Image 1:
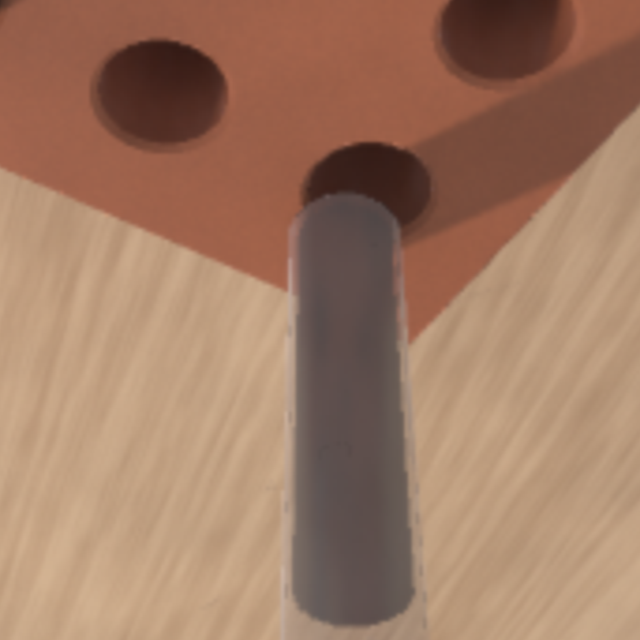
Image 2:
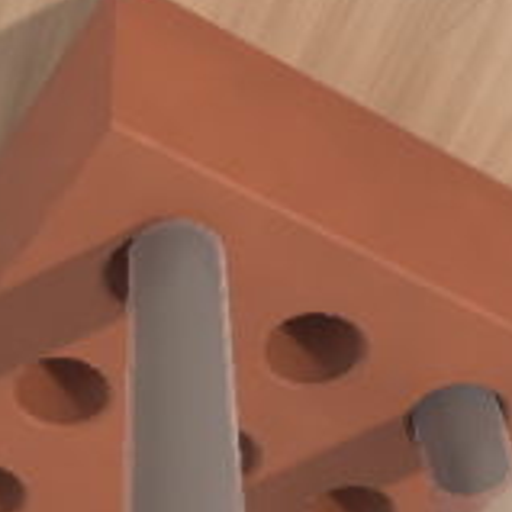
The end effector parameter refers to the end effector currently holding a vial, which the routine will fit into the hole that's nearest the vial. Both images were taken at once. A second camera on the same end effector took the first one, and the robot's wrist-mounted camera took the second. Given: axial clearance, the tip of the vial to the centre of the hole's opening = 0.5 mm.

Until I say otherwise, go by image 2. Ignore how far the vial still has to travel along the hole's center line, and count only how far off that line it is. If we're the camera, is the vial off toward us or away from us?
toward us
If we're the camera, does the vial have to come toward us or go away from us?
away from us
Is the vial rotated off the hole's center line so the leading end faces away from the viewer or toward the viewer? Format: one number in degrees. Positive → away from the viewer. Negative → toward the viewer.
-1.6
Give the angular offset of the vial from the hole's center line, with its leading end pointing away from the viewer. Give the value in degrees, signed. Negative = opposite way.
-1.6
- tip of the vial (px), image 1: [344, 231]
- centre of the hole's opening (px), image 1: [369, 194]
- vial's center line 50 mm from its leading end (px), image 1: [352, 562]
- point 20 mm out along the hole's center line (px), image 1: [374, 309]
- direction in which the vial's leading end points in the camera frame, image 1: [0.01, -0.59, 0.80]
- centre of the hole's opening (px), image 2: [155, 278]
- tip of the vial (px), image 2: [176, 251]
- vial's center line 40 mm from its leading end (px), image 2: [182, 466]
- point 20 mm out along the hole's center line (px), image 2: [156, 373]
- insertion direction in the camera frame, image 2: [0.01, -0.57, 0.82]
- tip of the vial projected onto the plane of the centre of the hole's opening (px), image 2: [176, 249]
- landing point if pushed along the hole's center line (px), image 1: [344, 228]
